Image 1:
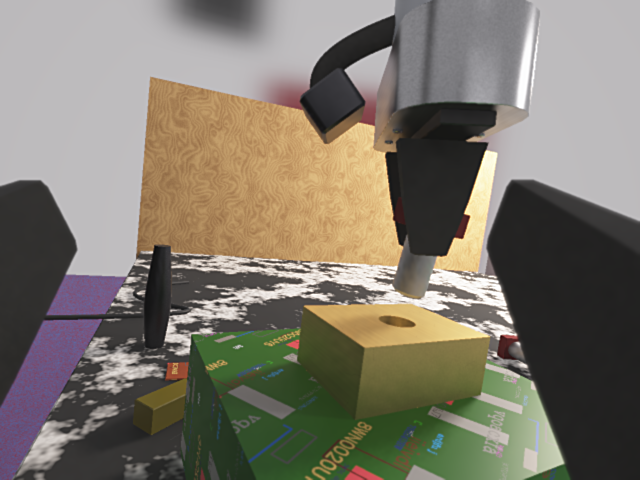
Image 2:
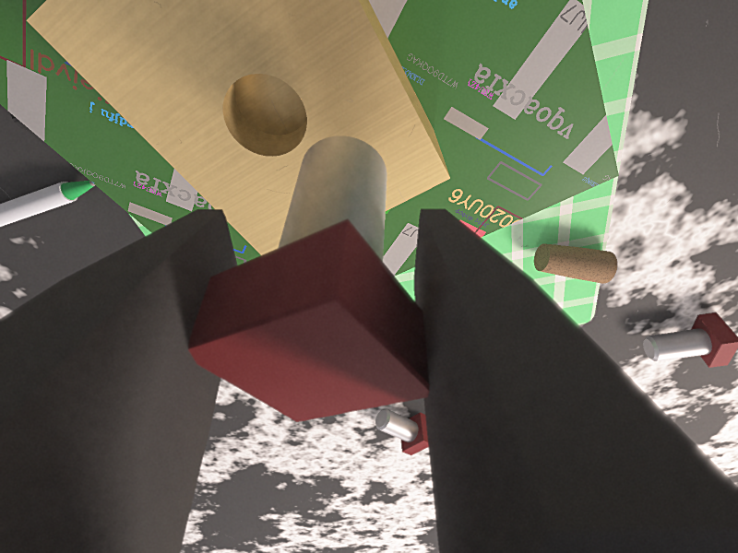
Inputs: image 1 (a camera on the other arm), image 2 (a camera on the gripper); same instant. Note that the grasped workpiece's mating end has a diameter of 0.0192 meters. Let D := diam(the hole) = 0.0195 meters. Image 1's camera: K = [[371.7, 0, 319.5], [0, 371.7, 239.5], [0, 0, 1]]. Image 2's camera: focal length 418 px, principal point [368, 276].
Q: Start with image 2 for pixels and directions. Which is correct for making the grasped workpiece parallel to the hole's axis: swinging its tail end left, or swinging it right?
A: right
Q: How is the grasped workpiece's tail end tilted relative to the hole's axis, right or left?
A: left
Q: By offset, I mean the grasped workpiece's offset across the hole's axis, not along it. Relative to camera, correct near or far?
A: Near
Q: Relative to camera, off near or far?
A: Far
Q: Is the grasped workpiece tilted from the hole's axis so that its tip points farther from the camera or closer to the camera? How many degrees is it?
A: 8 degrees closer
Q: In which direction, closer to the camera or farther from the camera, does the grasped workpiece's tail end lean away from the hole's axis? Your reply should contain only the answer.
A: farther
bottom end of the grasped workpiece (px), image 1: [407, 293]
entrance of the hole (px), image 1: [396, 321]
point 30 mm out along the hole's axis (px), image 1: [404, 265]
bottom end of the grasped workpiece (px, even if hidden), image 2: [344, 169]
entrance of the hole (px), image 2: [265, 117]
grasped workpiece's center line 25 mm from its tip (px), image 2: [332, 247]
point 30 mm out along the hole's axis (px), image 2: [239, 181]
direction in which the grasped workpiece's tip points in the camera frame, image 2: [0.06, -0.76, 0.65]
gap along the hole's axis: 0.0119 m
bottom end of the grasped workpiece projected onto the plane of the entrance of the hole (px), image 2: [345, 146]
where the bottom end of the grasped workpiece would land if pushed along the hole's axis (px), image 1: [404, 313]
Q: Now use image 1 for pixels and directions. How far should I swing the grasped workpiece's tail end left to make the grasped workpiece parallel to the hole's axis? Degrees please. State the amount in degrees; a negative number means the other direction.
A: 8
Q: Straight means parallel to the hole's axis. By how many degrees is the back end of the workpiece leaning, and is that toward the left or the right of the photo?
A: 8°, toward the right.
